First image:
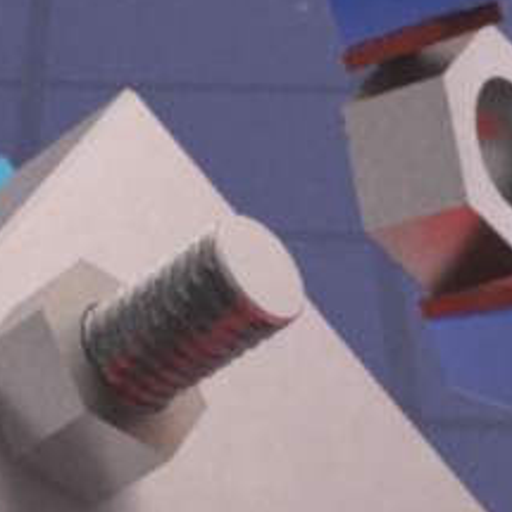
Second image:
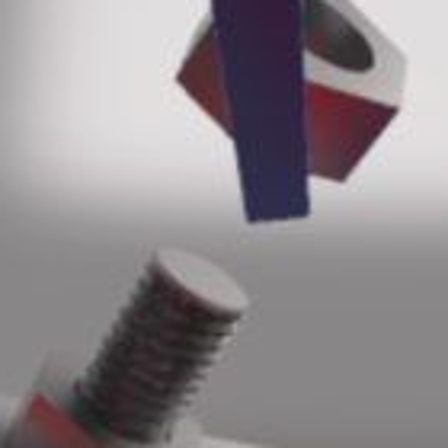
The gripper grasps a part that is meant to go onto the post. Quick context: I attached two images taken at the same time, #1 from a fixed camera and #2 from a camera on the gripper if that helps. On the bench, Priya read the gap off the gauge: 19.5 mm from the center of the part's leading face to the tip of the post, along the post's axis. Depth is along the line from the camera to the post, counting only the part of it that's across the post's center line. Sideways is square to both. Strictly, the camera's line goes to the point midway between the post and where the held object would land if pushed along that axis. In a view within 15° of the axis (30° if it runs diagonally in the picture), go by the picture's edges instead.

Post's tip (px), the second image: (203, 277)
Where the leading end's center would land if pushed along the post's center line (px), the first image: (247, 283)
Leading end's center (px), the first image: (409, 175)
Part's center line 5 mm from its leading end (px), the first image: (459, 160)
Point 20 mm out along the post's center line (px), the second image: (300, 117)
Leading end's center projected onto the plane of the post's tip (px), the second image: (171, 267)
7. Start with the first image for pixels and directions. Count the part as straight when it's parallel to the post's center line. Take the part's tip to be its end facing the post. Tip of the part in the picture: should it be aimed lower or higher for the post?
lower
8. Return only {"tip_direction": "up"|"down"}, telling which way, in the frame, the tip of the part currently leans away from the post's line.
{"tip_direction": "up"}
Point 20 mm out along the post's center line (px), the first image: (428, 156)
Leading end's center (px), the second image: (266, 107)
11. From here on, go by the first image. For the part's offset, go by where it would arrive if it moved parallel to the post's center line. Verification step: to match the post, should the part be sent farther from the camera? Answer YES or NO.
YES
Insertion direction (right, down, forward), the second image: [-0.51, 0.80, 0.32]
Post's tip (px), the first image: (262, 266)
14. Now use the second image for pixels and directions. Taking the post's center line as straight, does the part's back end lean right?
Yes
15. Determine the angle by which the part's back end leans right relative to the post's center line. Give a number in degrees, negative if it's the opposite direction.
4
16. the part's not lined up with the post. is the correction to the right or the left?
to the right
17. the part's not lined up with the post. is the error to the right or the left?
to the left
